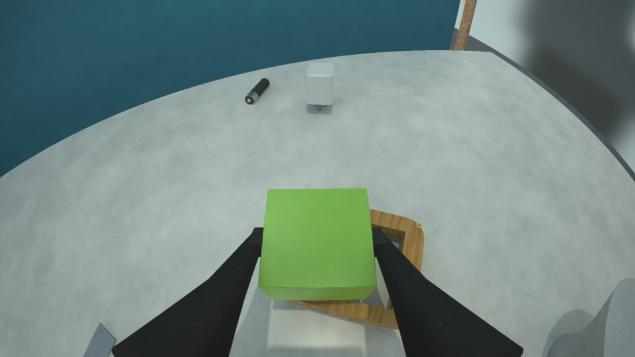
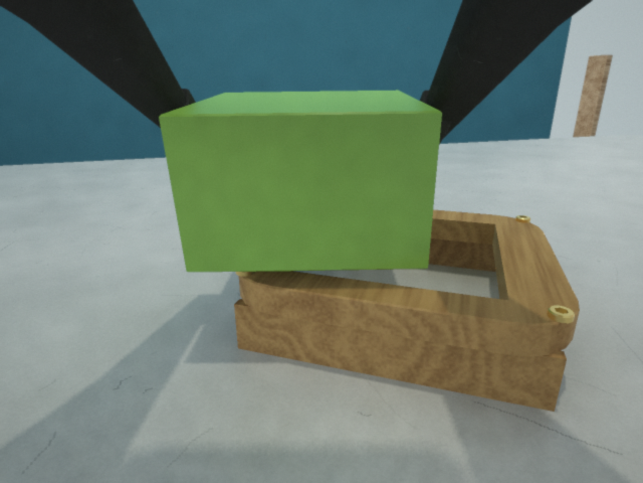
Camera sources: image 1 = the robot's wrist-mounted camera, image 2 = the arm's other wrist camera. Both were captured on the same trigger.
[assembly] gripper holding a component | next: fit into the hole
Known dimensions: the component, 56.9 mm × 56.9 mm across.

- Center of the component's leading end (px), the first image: x=318, y=256
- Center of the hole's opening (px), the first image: x=358, y=258
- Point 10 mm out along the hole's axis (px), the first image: x=360, y=252
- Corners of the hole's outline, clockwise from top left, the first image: x=328, y=212, x=405, y=231, x=392, y=309, x=301, y=286
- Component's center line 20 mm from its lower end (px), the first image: x=317, y=245
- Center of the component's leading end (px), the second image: x=312, y=226
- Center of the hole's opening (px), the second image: x=398, y=242
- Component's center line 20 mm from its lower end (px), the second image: x=309, y=159
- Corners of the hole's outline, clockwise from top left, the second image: x=269, y=267, x=335, y=209, x=495, y=224, x=508, y=300
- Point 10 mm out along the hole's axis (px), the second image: x=400, y=211
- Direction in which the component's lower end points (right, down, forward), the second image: [0.01, 0.91, 0.41]
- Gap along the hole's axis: 5.4 mm
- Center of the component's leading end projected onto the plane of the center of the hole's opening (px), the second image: x=312, y=243
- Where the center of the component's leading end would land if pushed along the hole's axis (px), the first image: x=318, y=260

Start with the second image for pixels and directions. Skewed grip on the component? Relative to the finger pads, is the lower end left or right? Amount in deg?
1° right

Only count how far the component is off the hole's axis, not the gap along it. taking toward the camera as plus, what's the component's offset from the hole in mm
+2.5 mm

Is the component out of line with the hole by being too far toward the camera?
Yes

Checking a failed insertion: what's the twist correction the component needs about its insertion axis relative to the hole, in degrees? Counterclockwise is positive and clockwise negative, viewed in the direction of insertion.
-18°

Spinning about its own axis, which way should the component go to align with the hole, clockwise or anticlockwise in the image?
It should go clockwise.

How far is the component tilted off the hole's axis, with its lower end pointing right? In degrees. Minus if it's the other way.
1

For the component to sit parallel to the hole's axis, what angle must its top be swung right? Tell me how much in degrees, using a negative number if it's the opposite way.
1

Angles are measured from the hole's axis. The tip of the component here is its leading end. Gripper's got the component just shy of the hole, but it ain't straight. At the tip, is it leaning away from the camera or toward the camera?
Away

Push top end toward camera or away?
away

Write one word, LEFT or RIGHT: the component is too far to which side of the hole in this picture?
LEFT

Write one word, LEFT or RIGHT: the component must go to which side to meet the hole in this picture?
RIGHT
